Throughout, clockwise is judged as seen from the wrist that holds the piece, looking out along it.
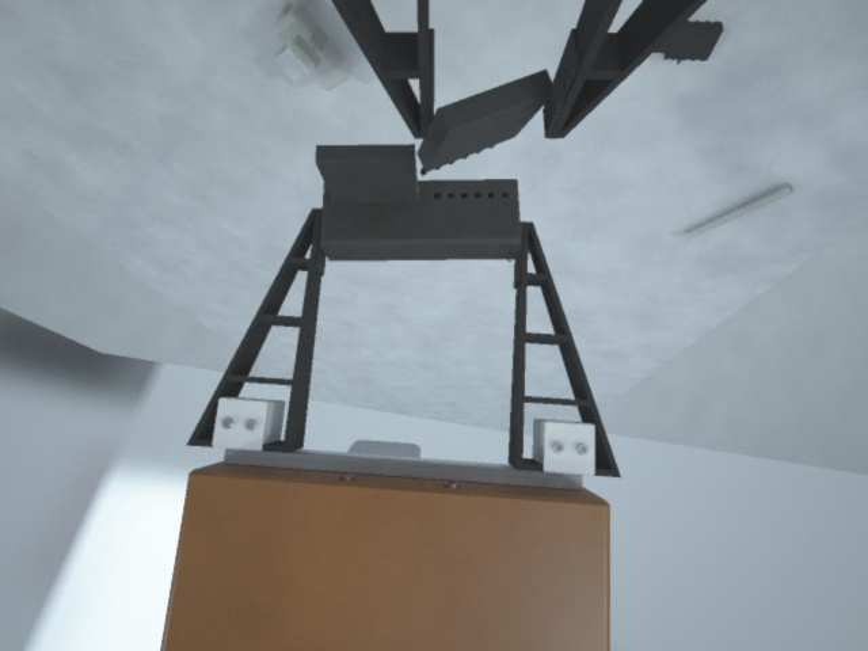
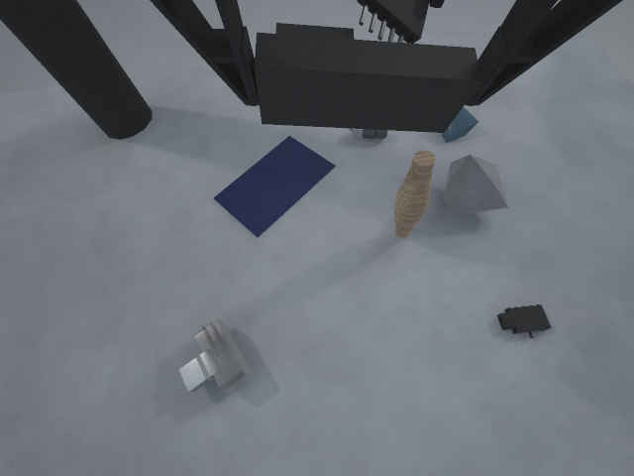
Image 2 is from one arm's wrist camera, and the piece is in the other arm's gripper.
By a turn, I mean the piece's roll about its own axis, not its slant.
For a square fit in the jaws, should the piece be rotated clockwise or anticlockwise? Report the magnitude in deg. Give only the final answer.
25.6° clockwise
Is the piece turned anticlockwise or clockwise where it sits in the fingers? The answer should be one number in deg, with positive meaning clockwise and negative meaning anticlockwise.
-25.6
